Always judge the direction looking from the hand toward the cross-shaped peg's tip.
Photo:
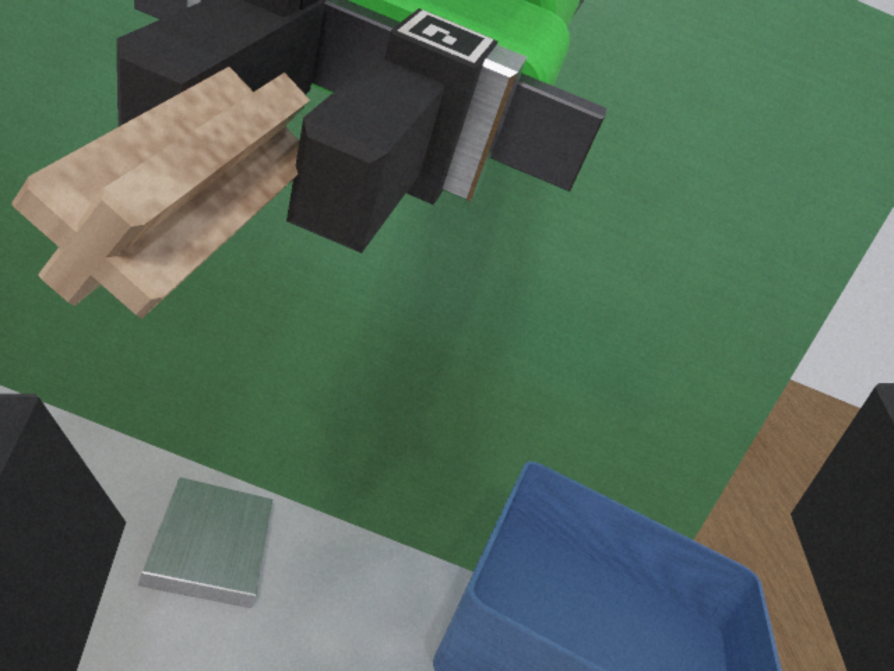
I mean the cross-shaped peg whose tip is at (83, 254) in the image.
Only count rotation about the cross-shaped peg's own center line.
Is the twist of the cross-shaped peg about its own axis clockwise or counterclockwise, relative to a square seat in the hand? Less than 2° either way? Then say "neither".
Counterclockwise
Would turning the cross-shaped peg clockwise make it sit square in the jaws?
Yes
